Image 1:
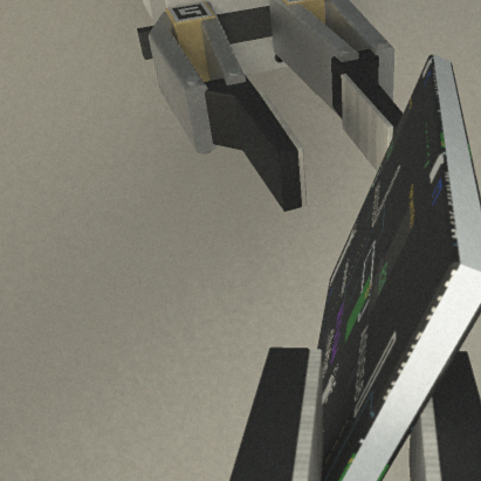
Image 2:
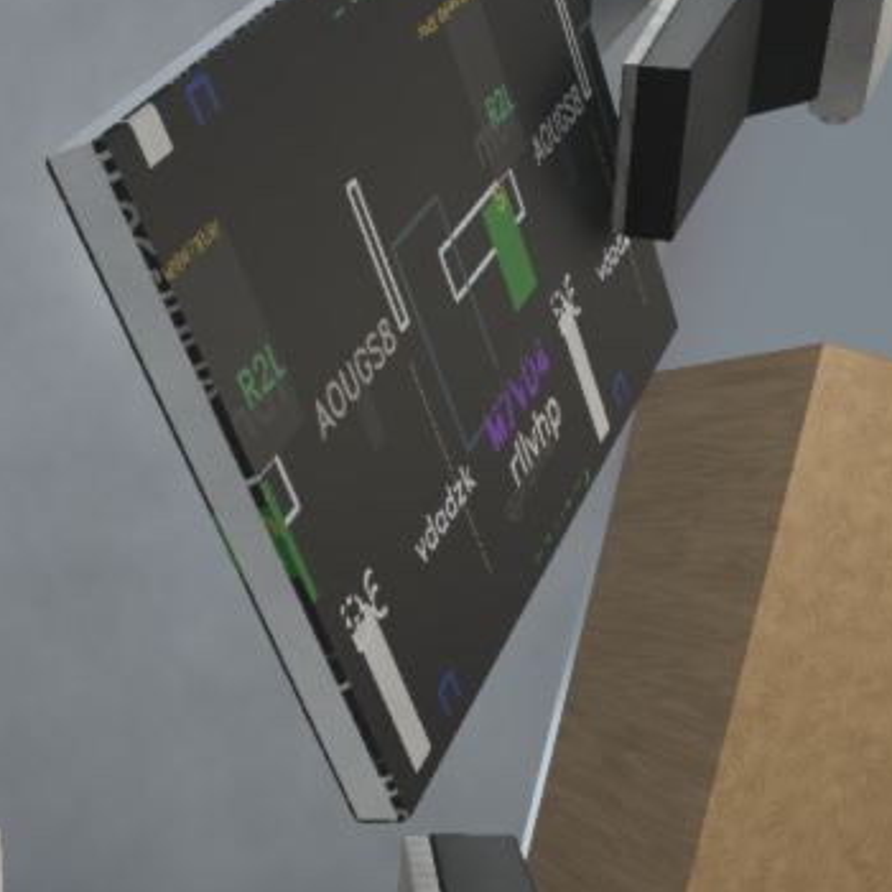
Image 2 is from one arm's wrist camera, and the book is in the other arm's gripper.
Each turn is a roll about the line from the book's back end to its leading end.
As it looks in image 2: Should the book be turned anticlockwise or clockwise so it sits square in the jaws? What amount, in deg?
21.0° clockwise

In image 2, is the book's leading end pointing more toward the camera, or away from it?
Toward

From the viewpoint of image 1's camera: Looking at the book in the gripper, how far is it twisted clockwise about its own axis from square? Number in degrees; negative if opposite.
+21.0
